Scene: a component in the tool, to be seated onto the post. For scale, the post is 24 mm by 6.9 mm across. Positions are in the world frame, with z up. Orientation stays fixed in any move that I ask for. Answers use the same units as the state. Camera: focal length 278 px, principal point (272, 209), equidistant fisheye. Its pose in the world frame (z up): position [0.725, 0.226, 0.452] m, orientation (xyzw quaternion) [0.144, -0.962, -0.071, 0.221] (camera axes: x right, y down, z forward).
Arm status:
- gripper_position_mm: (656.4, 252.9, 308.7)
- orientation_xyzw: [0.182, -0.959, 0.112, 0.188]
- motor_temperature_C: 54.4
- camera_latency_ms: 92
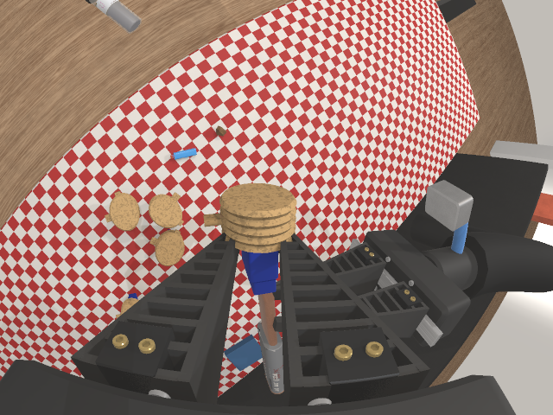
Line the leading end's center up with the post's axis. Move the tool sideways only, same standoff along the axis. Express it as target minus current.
(-2.8, -1.9, -1.1)

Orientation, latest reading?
[0.182, -0.959, 0.112, 0.188]

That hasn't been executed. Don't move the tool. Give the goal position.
(656.4, 252.9, 308.7)
